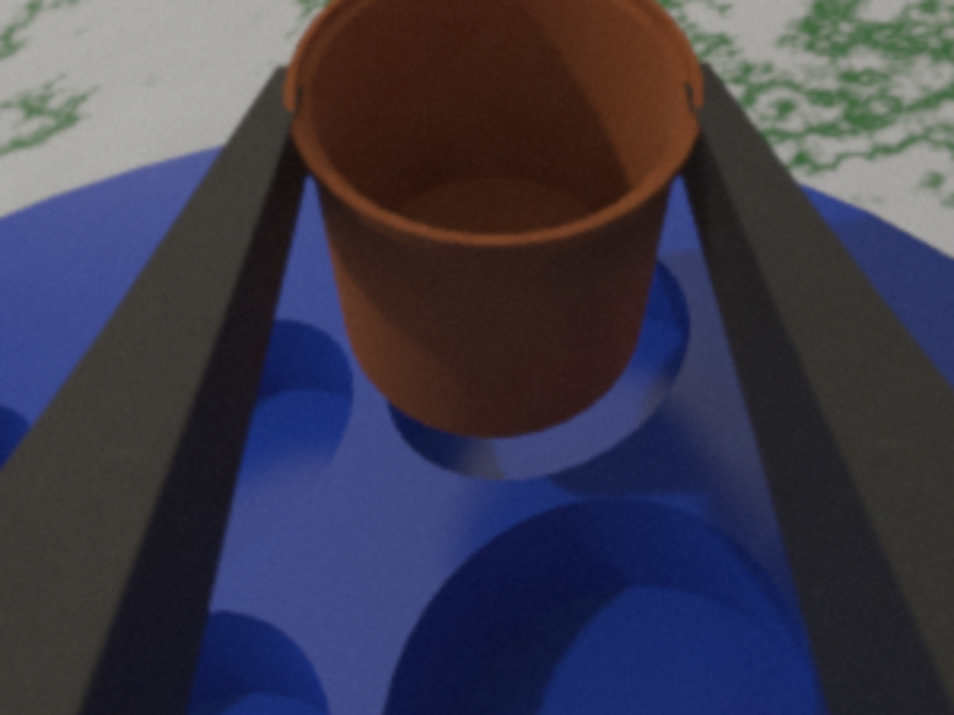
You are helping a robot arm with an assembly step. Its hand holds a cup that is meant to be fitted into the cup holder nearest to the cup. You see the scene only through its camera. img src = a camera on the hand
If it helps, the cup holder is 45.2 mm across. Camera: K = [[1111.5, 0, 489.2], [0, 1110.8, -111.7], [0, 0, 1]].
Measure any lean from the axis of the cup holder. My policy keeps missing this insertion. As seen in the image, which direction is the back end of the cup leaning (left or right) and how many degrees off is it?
Right, 13 degrees
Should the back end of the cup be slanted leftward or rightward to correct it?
It should be slanted leftward.
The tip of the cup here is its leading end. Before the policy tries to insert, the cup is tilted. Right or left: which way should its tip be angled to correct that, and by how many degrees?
Right, 13 degrees
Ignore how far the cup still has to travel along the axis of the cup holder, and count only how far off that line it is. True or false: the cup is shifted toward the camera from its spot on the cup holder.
True
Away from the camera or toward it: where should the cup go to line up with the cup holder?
Away from it
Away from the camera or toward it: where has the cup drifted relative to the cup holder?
Toward it
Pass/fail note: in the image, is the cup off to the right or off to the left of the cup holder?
Off to the left
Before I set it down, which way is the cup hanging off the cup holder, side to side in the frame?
Left
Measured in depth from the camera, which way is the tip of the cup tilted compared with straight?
Away from the camera
